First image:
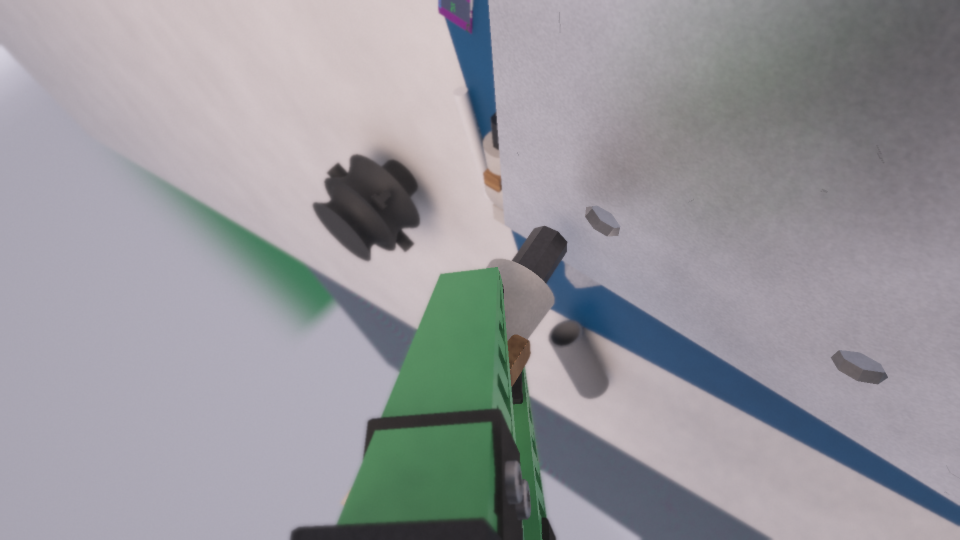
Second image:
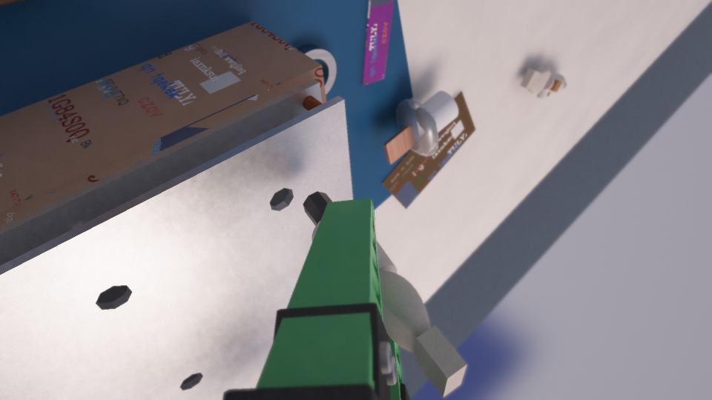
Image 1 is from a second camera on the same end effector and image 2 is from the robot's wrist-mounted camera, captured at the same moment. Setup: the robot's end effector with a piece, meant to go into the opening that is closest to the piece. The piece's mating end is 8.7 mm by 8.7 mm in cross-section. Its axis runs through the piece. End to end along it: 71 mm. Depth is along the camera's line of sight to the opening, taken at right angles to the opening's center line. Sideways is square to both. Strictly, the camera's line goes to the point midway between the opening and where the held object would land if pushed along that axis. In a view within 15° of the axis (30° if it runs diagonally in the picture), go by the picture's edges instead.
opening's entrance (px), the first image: (602, 221)
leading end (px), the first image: (551, 238)
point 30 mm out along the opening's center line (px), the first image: (523, 314)
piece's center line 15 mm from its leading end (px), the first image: (518, 287)
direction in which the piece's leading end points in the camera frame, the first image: [0.53, -0.74, 0.40]
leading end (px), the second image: (314, 201)
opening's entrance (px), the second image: (281, 199)
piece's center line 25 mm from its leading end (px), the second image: (353, 252)
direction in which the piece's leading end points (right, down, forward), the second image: [-0.53, -0.61, 0.59]
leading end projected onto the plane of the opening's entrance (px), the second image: (298, 186)
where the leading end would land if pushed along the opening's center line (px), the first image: (575, 211)
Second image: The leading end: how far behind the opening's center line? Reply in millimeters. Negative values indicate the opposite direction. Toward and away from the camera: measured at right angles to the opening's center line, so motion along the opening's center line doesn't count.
1.0
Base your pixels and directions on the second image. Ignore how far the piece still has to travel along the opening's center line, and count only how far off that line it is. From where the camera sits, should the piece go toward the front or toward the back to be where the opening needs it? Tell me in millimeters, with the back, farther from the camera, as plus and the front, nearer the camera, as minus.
-1.0 mm
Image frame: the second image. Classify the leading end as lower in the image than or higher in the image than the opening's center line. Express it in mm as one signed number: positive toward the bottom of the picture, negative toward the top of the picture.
-7.4
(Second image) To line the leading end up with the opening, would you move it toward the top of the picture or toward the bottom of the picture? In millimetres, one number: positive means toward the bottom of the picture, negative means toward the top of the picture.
7.4
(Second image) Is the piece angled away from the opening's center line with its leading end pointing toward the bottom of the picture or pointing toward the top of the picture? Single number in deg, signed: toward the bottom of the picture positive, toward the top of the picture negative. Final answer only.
-7
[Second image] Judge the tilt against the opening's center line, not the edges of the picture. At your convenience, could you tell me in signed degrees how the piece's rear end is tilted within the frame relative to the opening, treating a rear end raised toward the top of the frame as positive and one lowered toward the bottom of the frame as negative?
-7°
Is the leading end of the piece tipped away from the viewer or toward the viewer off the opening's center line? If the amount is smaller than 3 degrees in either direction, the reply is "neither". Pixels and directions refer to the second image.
neither
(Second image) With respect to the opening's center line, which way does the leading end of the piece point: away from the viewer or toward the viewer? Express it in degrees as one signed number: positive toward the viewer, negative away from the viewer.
-2
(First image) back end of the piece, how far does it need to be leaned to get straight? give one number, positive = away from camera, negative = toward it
+3°
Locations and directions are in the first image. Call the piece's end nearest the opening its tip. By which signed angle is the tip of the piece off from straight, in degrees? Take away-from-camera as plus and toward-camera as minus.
+3°
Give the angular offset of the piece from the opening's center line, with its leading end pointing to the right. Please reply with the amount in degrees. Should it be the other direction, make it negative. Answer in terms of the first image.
-7
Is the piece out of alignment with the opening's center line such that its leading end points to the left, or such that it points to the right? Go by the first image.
left
